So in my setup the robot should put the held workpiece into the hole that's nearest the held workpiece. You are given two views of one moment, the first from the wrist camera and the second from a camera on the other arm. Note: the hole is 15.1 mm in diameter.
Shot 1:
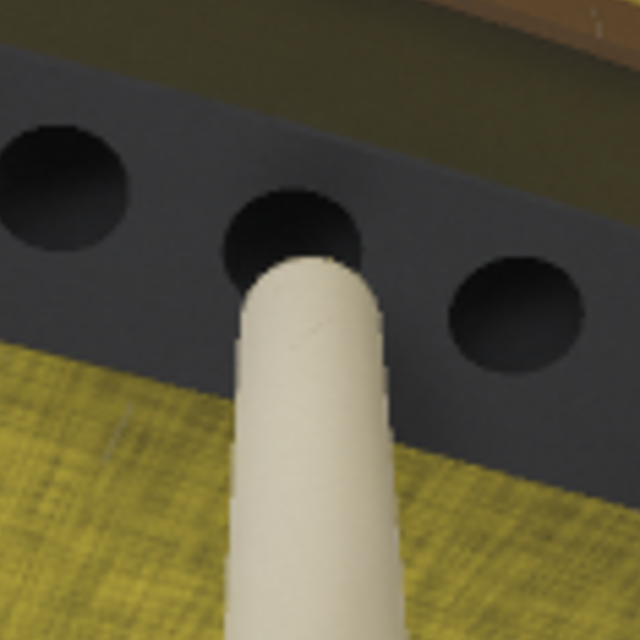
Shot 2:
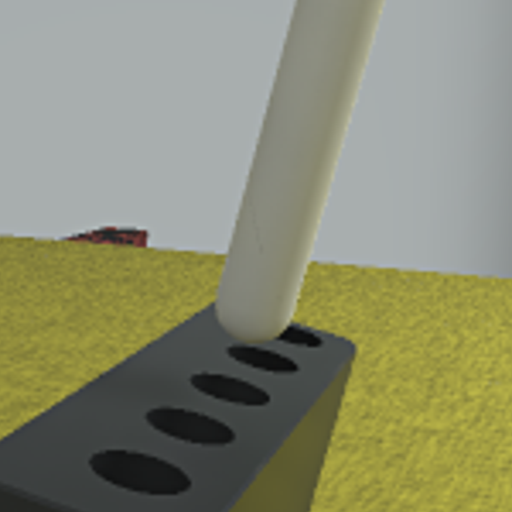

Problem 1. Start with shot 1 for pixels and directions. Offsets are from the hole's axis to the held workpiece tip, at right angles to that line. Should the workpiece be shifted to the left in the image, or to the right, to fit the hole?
It should be shifted to the left.
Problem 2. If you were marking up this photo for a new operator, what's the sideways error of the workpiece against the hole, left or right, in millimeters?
Right, 1.8 mm
